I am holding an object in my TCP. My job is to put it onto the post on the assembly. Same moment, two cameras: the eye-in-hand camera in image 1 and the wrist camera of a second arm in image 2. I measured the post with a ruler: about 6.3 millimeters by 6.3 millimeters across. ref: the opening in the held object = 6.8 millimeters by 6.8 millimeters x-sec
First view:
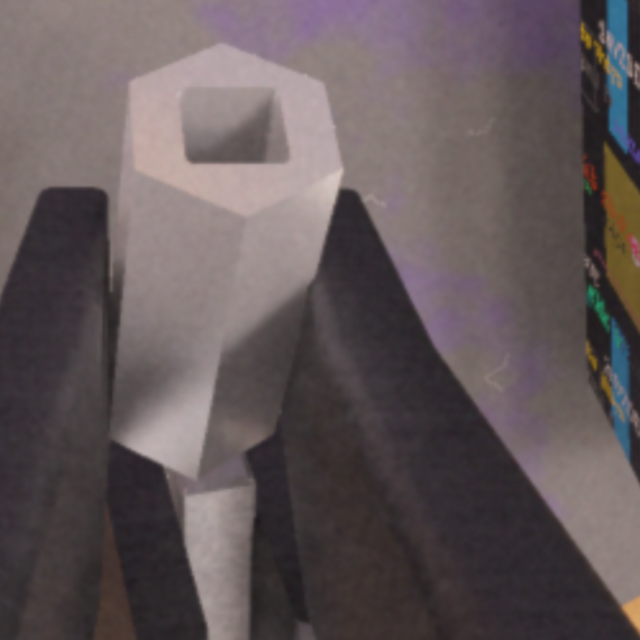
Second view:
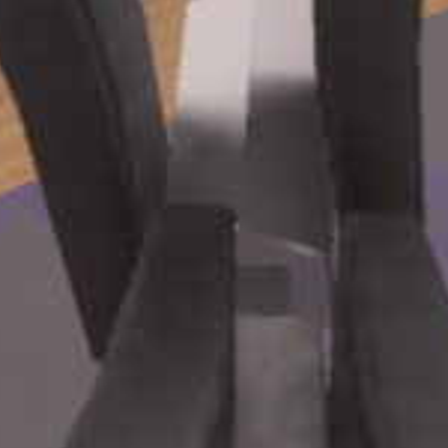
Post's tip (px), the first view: x=210, y=457
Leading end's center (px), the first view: x=187, y=395
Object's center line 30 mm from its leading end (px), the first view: x=229, y=149
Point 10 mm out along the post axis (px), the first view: x=210, y=364
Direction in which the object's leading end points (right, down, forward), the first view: [-0.09, 0.73, 0.68]
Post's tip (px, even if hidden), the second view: x=274, y=350
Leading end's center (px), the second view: x=247, y=296
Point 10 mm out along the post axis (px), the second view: x=271, y=278
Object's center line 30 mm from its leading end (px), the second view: x=261, y=48
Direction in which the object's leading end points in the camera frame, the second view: [-0.05, 0.59, -0.81]
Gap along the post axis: 7 mm
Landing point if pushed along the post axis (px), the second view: x=247, y=349
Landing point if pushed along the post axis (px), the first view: x=188, y=461
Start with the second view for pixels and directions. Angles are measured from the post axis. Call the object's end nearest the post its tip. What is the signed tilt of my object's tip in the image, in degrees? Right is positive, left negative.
-3°
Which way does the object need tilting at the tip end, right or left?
Right
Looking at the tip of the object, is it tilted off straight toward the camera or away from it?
Away
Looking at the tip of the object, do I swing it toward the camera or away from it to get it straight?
Toward
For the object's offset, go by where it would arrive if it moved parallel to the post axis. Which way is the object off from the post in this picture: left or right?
left
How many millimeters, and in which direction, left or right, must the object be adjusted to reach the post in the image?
2 mm, right
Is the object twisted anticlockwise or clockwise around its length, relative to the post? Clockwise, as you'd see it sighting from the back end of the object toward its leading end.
Clockwise
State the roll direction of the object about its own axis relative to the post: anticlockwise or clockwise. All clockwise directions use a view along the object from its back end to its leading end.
Clockwise
